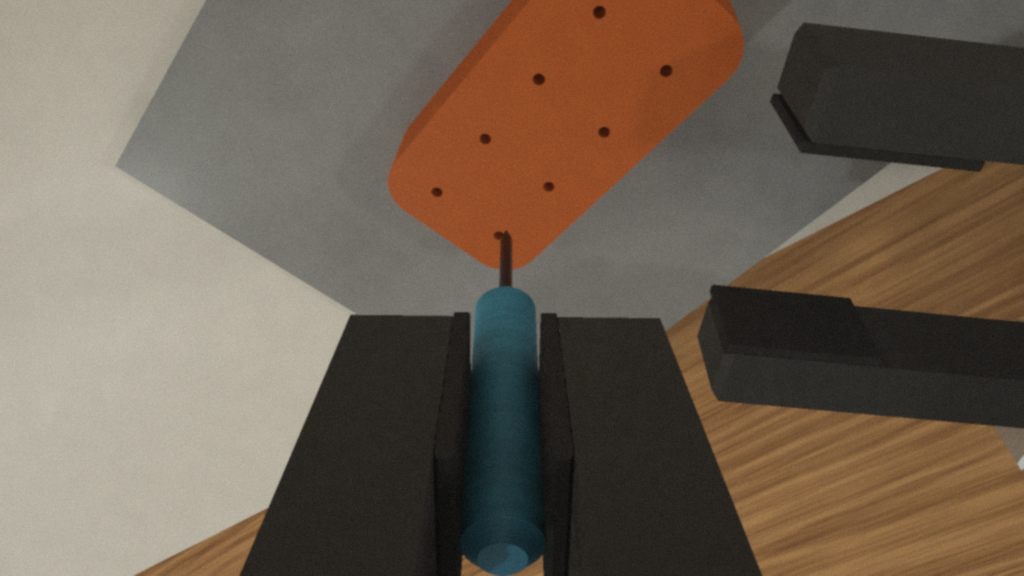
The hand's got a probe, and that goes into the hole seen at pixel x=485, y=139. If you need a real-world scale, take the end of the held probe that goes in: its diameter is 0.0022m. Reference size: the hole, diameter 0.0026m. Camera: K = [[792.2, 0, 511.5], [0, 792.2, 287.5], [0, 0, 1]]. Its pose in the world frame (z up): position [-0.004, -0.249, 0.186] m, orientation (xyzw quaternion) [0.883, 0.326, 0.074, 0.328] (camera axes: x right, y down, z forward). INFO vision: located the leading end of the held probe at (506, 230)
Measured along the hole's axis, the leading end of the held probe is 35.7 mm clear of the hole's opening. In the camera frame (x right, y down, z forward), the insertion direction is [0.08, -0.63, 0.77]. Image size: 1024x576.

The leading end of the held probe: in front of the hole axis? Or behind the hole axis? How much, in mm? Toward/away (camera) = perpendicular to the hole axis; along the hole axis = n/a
2.0 mm in front
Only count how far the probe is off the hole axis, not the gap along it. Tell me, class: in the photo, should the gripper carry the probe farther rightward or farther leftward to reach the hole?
It should carry it farther leftward.
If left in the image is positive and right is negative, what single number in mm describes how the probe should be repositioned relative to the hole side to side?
+7.7 mm
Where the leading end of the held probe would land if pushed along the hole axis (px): (520, 138)
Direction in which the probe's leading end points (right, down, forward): [0.00, -0.56, 0.83]
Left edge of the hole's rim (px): (479, 137)
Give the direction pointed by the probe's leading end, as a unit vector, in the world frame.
[-0.01, -0.12, -0.99]
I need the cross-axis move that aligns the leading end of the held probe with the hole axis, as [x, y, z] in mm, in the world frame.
[-5.8, -5.4, 0.0]
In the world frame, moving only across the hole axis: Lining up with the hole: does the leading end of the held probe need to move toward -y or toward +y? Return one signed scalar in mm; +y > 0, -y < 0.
-5.4
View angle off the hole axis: 29°
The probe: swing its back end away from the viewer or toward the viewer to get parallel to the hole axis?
Away
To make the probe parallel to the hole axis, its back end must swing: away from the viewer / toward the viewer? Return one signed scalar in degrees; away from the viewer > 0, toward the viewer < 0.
6
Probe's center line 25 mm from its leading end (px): (505, 309)
